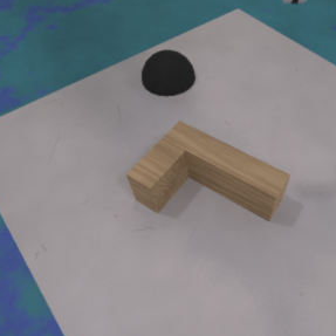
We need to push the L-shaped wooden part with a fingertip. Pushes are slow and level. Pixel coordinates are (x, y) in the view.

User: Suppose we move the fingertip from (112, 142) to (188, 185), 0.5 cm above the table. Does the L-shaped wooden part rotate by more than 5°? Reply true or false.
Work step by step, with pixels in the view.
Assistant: In the view, it goes mostly right.
The center of mass is at (204, 171). Projected to the push's height, it's at (205, 180).
The push's line passes below the center of mass.
Pushing right, below the center of mass, turns it counterclockwise.
Answer: true
